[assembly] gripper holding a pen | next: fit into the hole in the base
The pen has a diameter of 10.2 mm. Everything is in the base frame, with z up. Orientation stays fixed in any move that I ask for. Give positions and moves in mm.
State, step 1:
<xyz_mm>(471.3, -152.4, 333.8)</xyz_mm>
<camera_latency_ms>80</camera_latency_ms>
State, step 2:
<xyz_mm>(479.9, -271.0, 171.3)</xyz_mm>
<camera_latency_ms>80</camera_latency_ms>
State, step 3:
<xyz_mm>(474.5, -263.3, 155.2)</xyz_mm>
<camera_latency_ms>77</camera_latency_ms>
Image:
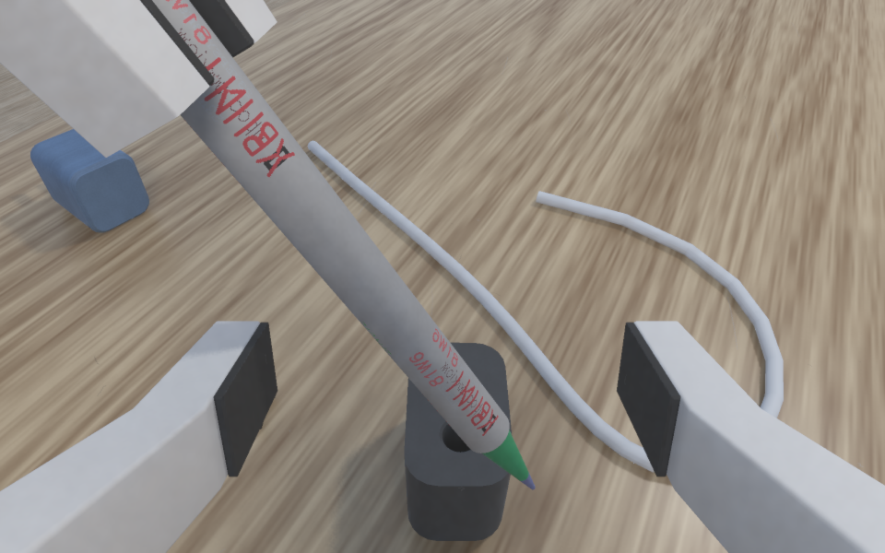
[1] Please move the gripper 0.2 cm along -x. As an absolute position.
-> (472.5, -263.3, 155.2)

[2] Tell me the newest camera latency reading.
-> 77 ms

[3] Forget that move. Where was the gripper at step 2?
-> (479.9, -271.0, 171.3)
